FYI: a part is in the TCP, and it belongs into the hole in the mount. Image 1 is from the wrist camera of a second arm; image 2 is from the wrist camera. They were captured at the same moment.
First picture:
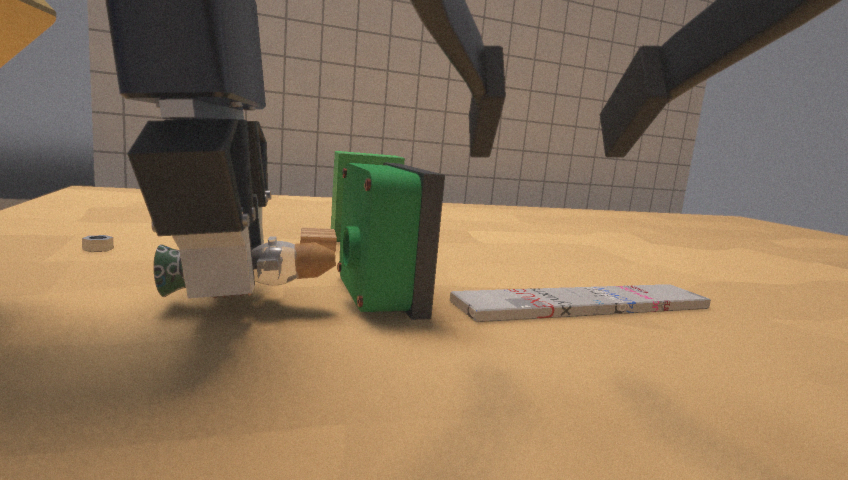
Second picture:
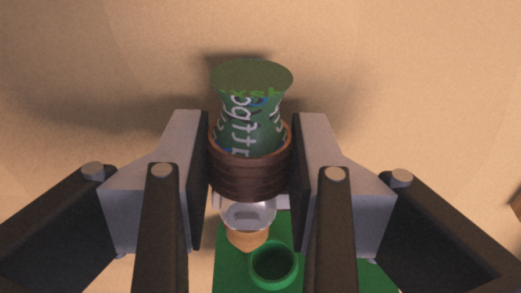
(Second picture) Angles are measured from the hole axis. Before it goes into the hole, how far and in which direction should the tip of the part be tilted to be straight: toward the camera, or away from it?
5° away from the camera
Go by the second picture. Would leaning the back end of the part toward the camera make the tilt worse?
No
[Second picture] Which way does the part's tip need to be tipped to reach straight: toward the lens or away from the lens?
Away from the lens, by 5°.
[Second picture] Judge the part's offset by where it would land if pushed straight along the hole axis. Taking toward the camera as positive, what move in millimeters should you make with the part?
4.3 mm
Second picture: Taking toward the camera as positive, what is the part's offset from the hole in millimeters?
-4.3 mm
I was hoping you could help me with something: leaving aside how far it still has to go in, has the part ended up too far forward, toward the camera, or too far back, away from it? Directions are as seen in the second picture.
back
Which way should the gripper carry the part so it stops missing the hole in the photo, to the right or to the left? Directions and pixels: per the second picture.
It should carry it to the right.
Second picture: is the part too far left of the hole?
yes
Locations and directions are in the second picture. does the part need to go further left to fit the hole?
no
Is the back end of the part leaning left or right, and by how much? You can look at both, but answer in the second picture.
Right, 9°
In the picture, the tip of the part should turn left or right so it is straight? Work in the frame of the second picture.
right
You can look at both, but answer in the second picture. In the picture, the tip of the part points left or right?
left
